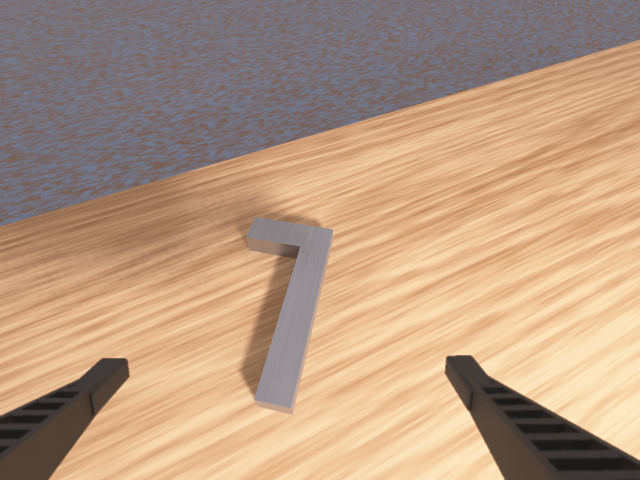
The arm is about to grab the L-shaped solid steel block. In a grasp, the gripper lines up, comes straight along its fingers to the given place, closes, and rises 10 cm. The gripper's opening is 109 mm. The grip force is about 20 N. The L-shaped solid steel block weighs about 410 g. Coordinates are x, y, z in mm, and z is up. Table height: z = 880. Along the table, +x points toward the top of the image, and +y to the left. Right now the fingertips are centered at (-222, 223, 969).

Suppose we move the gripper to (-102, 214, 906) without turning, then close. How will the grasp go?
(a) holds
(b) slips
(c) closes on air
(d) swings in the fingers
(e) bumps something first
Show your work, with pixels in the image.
Open fingertips: (240, 221) and (394, 221)
Their height above the table: 26 mm
Way in: clear.
Between the pads: nothing. They close 10 mm to the side of it.
Answer: c
